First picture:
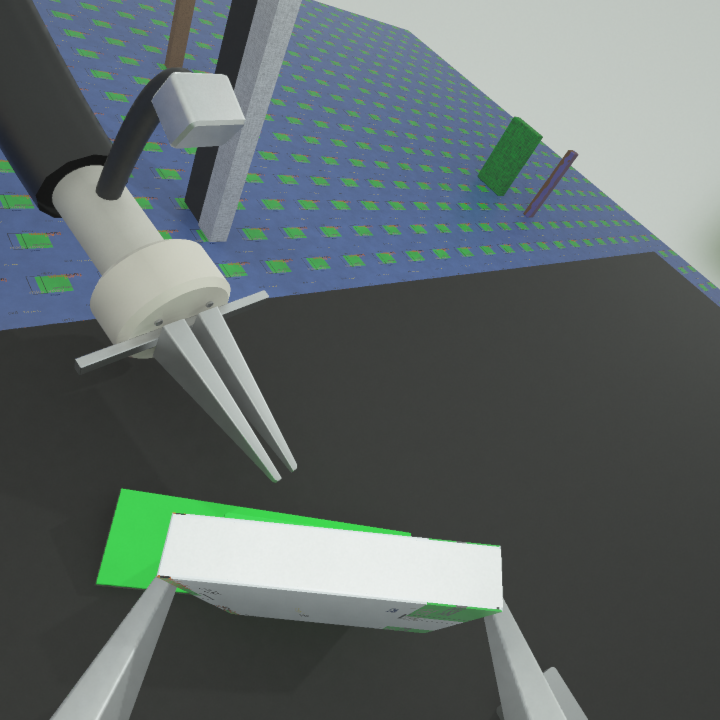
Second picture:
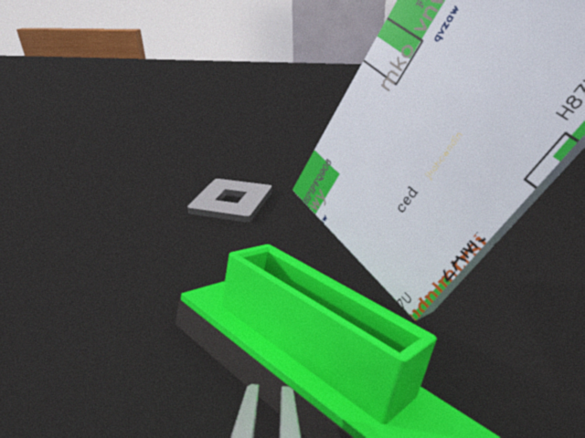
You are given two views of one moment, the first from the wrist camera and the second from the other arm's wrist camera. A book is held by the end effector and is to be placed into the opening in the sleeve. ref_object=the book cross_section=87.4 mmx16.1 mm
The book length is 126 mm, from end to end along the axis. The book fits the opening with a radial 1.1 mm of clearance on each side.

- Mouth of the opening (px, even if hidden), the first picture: (318, 554)
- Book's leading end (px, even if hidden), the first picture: (329, 604)
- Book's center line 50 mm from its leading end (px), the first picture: (330, 592)
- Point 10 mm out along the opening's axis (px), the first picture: (325, 552)
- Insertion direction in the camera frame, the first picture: [-0.40, 0.42, 0.81]
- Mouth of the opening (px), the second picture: (322, 290)
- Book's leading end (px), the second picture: (357, 246)
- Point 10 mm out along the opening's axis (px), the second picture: (327, 271)
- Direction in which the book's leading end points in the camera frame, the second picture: [-0.43, 0.75, 0.51]
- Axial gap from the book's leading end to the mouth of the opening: 16.7 mm
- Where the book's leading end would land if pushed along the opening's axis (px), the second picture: (349, 277)
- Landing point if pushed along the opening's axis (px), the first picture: (317, 606)
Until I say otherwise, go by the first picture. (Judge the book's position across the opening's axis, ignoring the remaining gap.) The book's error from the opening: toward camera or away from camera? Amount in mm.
Toward camera, 6.2 mm.
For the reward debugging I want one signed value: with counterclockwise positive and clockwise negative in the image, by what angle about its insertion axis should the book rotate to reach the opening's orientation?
2°
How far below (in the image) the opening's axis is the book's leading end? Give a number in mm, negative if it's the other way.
+22.8
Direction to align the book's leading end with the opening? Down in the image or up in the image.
Up
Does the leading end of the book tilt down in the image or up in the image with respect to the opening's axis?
Down
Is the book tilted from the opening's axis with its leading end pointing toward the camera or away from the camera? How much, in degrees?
Away, 20°
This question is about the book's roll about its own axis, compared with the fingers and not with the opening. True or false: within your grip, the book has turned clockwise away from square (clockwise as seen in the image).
True
